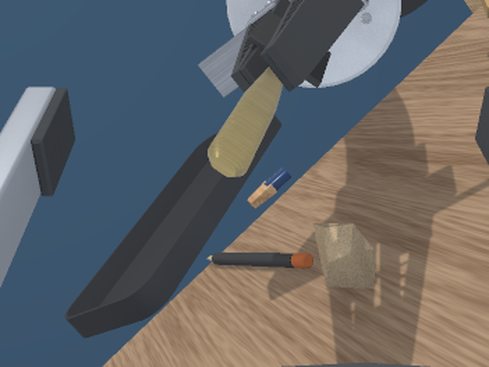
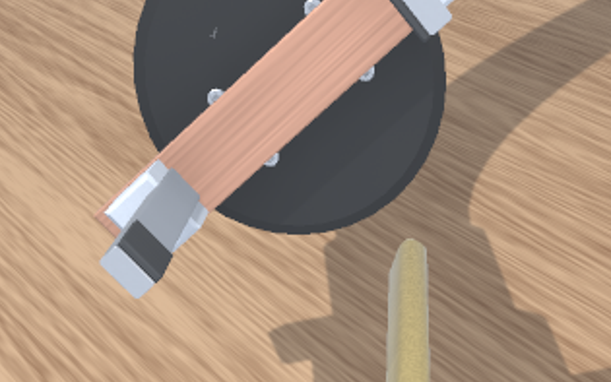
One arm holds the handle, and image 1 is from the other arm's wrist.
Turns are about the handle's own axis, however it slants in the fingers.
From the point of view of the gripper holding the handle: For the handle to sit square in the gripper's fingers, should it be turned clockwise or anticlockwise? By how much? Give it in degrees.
Anticlockwise, 18°

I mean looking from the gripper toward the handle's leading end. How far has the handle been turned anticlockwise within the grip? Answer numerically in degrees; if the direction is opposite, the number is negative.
-18

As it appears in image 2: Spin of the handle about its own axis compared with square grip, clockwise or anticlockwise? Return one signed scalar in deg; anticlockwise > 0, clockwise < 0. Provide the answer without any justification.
-18
